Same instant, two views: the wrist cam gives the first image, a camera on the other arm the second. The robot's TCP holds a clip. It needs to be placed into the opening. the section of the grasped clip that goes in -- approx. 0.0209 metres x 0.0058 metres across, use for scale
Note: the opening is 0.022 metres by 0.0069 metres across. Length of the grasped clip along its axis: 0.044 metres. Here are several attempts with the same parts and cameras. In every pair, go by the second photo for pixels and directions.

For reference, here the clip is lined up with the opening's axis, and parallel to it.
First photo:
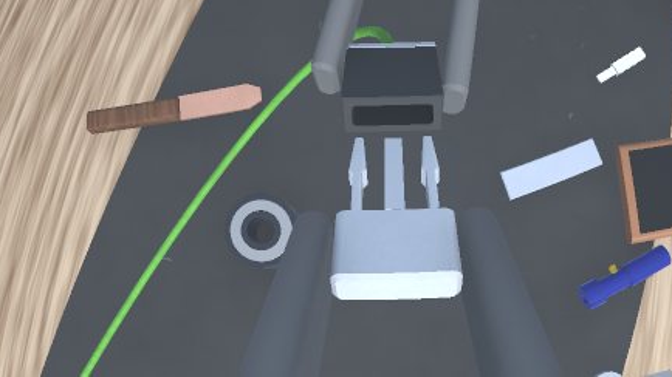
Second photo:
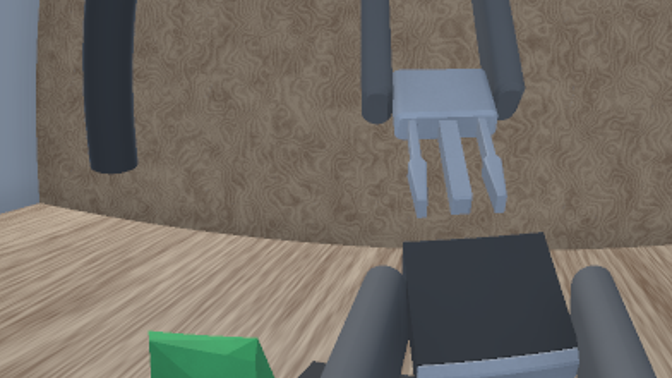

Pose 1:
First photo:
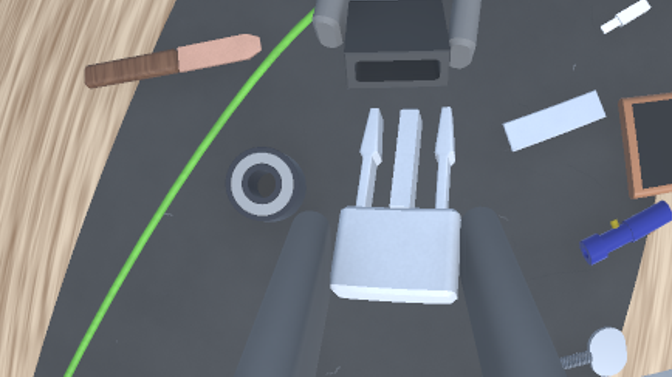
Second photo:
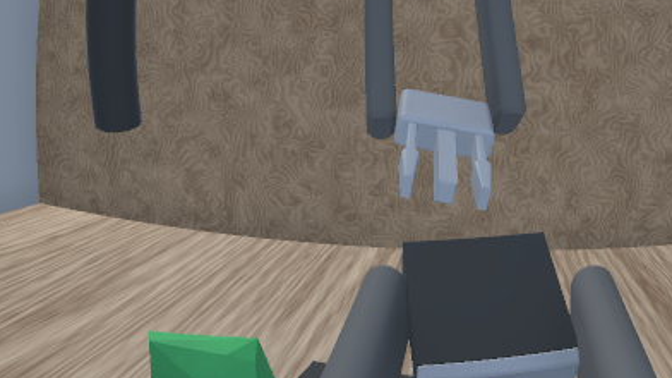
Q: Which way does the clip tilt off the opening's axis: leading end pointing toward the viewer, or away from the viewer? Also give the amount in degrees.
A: toward, 17 deg
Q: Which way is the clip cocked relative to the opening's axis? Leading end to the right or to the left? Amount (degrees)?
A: left, 4 deg
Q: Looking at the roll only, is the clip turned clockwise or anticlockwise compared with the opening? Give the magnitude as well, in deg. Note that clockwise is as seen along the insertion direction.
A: anticlockwise, 9 deg
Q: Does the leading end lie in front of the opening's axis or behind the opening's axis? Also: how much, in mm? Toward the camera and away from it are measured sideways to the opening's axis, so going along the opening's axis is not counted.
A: in front, 0.7 mm
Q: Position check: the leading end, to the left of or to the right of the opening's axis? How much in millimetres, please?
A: left, 2.8 mm
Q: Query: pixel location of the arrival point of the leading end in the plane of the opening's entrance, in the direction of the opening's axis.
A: [456, 255]

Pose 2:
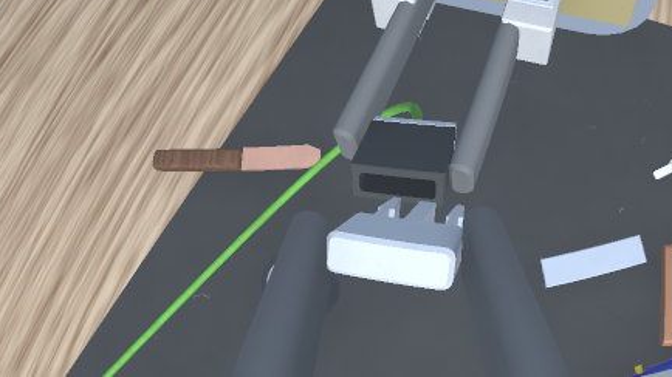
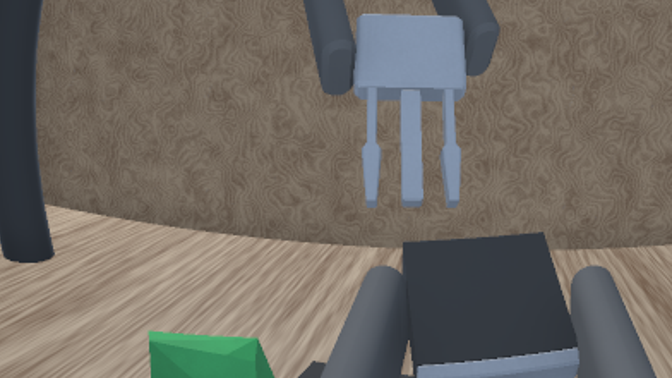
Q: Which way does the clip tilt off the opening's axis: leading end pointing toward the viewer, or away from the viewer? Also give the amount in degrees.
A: away, 25 deg
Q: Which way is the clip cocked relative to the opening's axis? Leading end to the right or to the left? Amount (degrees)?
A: left, 6 deg
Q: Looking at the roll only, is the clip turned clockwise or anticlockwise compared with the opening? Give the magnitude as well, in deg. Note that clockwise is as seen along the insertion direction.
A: 0 deg
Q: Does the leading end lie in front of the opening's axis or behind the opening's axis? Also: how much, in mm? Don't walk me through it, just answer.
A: in front, 3.5 mm
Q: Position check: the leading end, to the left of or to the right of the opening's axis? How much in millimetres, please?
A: left, 10.1 mm
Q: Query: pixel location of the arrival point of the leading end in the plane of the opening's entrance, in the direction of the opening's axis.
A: [418, 252]
